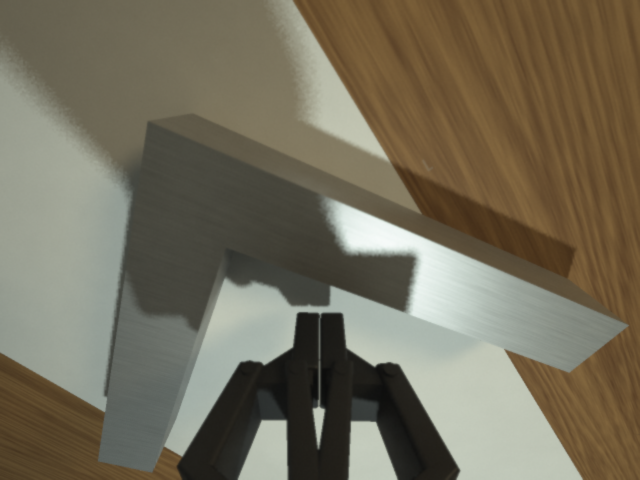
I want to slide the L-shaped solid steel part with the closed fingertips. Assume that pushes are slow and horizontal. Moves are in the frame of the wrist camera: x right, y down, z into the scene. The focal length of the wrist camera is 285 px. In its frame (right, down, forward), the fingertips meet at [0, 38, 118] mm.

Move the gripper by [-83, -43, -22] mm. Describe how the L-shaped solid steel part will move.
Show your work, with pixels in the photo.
The push goes from [319, 332] to [74, 225].
In the photo, it goes mostly left.
The center of mass is at [273, 306]. Projected to the push's height, it's at [271, 313].
The push's line passes through the center of mass.
Pushing left, through the center of mass, slides it with almost no turn.
Answer: It slides along with almost no turn.
